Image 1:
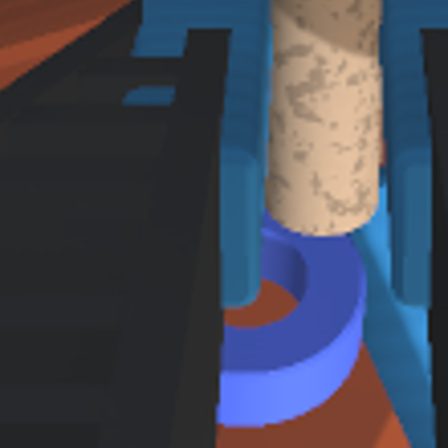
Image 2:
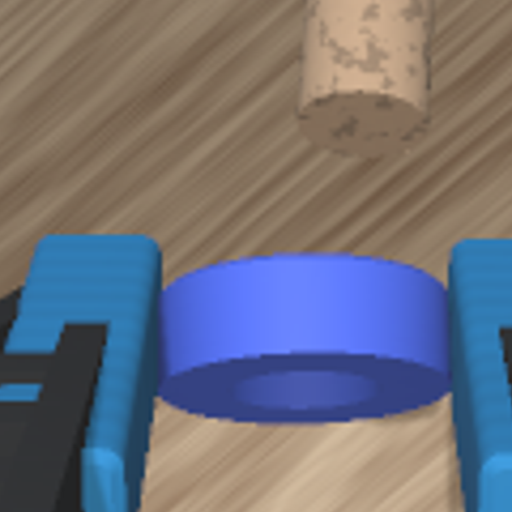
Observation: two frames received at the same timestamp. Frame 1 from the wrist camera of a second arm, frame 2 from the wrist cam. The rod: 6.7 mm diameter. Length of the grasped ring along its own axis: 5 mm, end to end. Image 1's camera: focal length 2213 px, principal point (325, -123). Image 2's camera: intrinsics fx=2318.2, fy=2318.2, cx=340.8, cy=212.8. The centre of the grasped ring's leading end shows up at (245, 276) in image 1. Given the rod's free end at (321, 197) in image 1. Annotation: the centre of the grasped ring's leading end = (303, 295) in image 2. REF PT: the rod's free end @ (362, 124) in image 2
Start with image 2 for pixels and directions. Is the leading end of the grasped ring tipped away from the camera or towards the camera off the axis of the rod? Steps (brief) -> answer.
If it were straight, the grasped ring would be seen about 64° from end-on
It's seen about 74° from end-on
Its rear end leans 74 - 64 = 10° away from the camera, so its leading end points towards the camera
So: Towards
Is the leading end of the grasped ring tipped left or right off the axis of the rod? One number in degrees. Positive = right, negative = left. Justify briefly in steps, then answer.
Leading end at (303, 295)
10 mm back along its center line: (307, 489)
If it were straight, that would be at (290, 479)
The difference has a component of 17.1 px right
At about 20.37 px/mm, that's 17.1 / 20.37 = 0.8 mm
Its rear end leans asin(0.8 / 10) = 5° that way, so its leading end points left
So: -5
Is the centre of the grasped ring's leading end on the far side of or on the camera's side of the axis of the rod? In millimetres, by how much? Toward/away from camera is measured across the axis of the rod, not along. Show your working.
Image 2: leading end at (303, 295), rod at (362, 124)
Image 1: leading end at (245, 276), rod at (321, 197)
Let g be the gap along the axis, d the offset away from image 2's camera, and s the offset to the right in image 2
s ≈ -2.5 mm
In image 2 it looks 8.8 mm out along the axis: 0.86 g + 0.5 d + 0.01 s = 8.8
In image 1 it looks 4.8 mm out along the axis: 0.76 g - 0.51 d - 0.4 s = 4.8
Solving: g = 7.8 mm, d = 4.2 mm
So: 4.2 mm to the far side
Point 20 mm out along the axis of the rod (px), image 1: (316, 441)
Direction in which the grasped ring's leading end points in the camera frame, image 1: [0.05, -0.74, -0.67]
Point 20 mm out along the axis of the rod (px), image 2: (341, 494)
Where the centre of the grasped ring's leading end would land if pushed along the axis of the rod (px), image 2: (311, 161)
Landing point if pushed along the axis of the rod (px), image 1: (245, 177)
